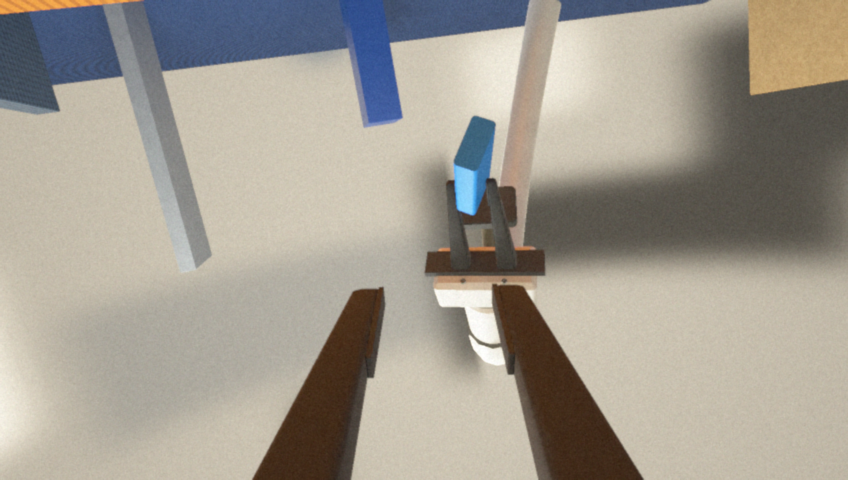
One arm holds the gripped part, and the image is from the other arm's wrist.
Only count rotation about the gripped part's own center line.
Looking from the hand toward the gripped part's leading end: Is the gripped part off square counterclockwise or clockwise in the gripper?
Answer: counterclockwise

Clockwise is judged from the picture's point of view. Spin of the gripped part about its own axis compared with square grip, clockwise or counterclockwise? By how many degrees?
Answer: clockwise, 20°

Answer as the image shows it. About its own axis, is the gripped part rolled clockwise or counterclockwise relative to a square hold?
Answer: clockwise
